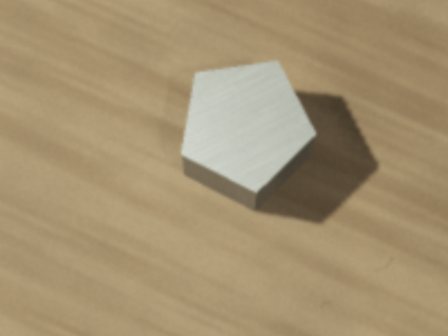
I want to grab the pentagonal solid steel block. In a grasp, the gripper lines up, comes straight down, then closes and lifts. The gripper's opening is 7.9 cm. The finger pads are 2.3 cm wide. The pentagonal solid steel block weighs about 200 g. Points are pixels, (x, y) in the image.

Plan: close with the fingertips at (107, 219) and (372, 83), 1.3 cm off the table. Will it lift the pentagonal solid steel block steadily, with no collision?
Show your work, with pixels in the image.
Way in: clear.
The fingers overlap it by 2.0 cm from their tips.
Width at the pads: 3.2 cm
Once gripped, the pads press on it head-on.
Weight: about 200 g
Center of mass: (244, 134), 0.3 cm horizontally from the middle of where it's gripped
The pads can hold that.
Answer: Yes.
